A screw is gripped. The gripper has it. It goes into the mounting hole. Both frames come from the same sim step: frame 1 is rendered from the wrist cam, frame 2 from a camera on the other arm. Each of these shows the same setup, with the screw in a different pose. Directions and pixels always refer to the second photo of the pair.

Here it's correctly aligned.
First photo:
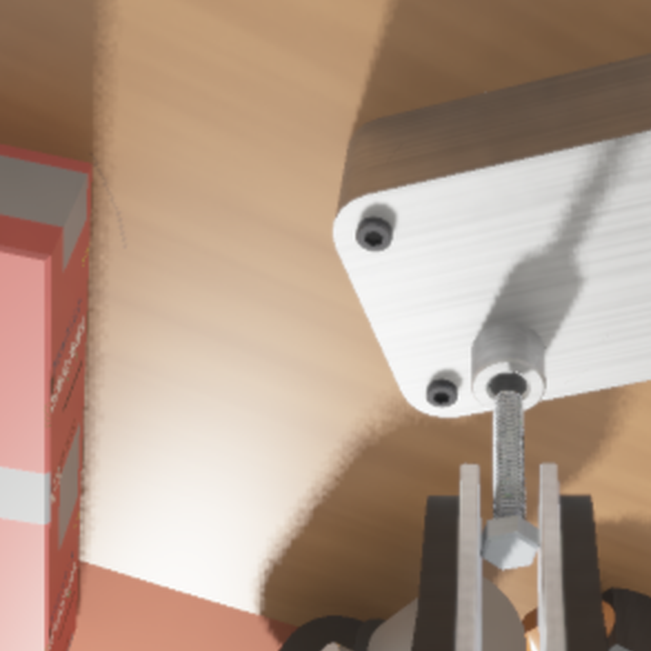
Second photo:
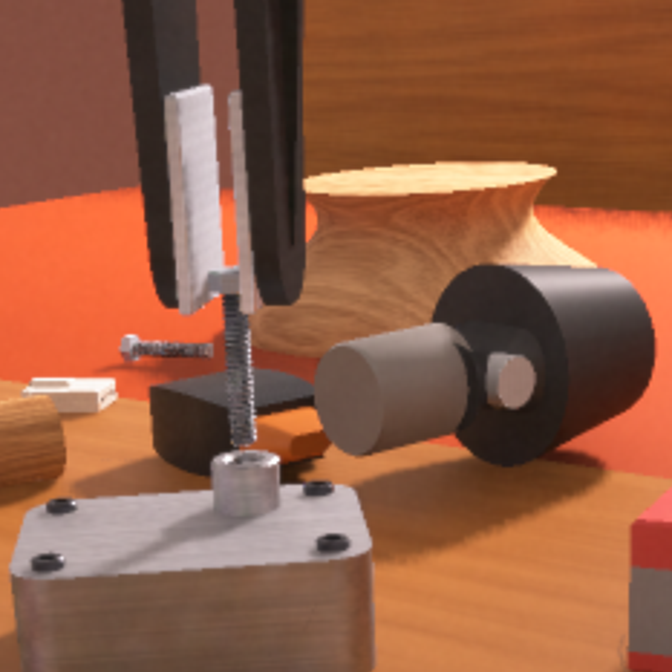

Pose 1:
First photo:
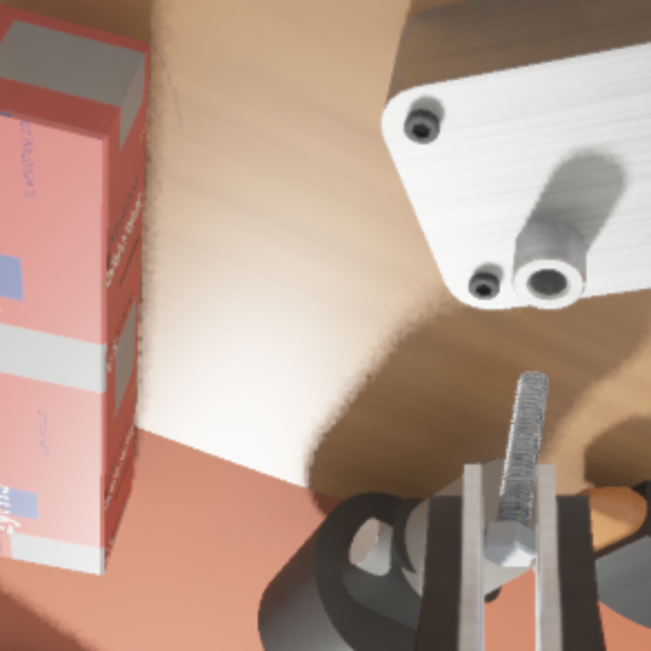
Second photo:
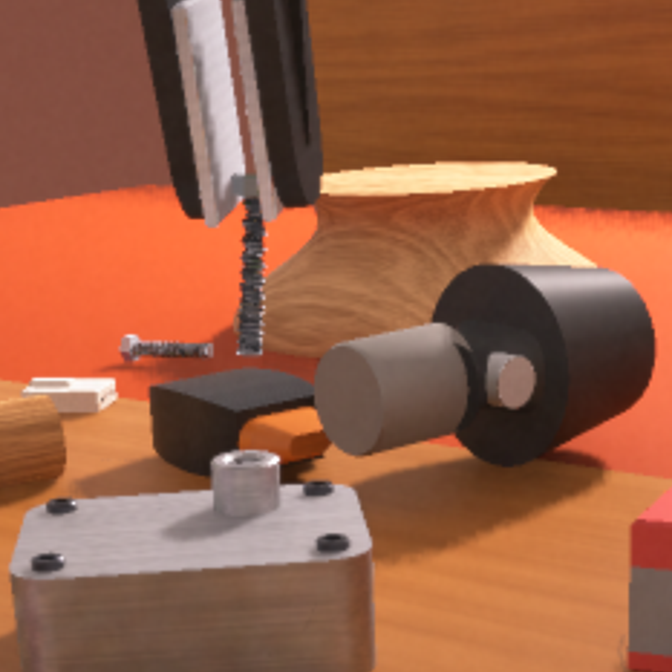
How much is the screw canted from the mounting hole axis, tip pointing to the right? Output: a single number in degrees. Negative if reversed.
-6
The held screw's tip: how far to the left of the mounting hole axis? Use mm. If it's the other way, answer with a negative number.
-1.7
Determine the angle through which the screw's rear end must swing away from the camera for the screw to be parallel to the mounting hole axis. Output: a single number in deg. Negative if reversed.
-5
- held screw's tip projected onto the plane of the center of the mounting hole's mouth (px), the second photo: (255, 454)
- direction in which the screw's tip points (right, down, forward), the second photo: [-0.03, 0.95, 0.30]

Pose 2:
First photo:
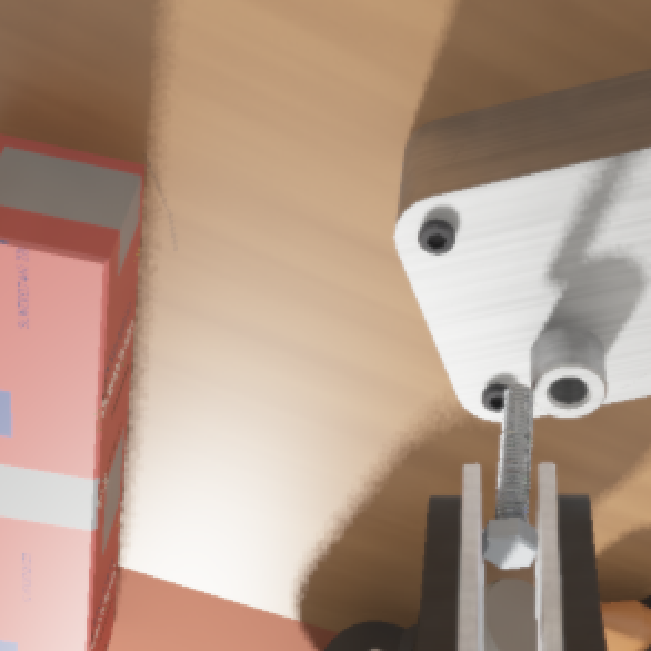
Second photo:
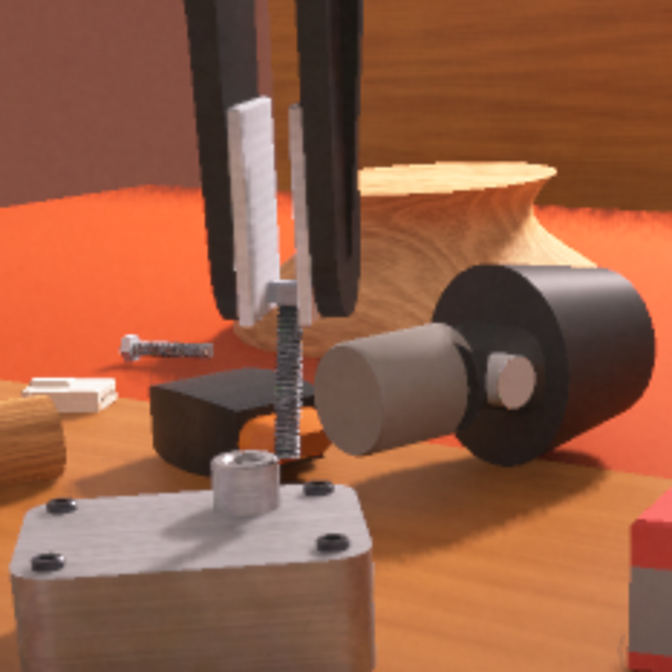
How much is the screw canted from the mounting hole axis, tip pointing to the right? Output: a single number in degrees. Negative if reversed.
-4
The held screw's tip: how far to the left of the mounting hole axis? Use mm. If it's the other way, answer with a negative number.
-6.2
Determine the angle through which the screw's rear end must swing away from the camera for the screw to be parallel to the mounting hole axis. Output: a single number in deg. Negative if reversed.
-3
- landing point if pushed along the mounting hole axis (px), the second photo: (286, 458)
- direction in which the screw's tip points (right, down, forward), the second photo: [-0.01, 0.94, 0.33]

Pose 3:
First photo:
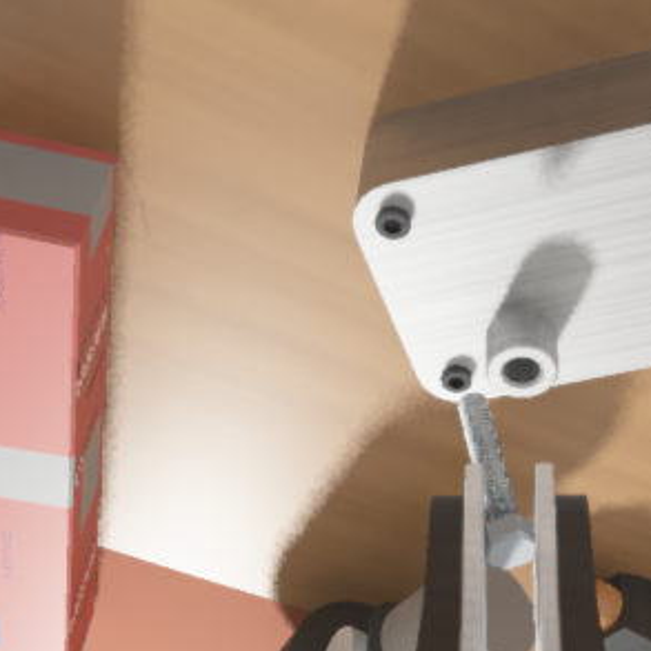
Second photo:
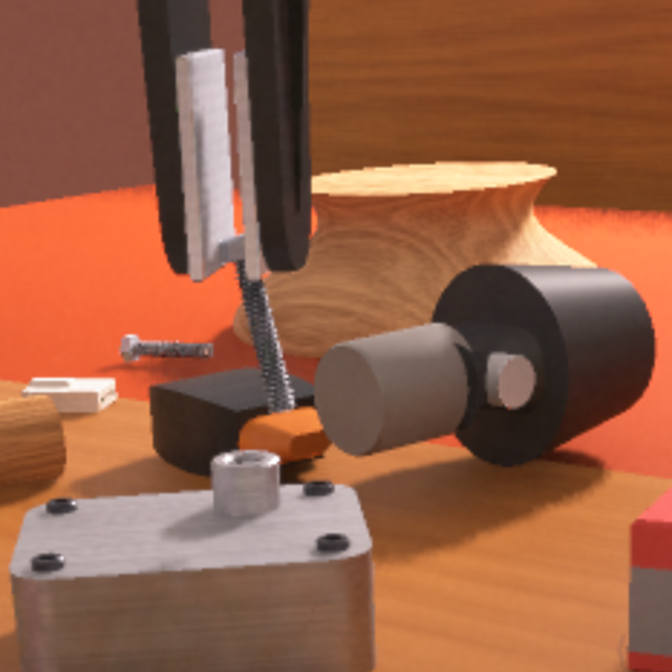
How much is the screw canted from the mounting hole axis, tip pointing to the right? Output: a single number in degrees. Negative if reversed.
11
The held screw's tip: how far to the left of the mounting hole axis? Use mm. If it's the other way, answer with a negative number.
-6.0
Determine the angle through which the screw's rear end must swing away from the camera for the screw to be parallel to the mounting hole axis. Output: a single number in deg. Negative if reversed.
-3
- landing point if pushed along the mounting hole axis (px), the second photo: (285, 461)
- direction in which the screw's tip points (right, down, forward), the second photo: [0.25, 0.91, 0.32]
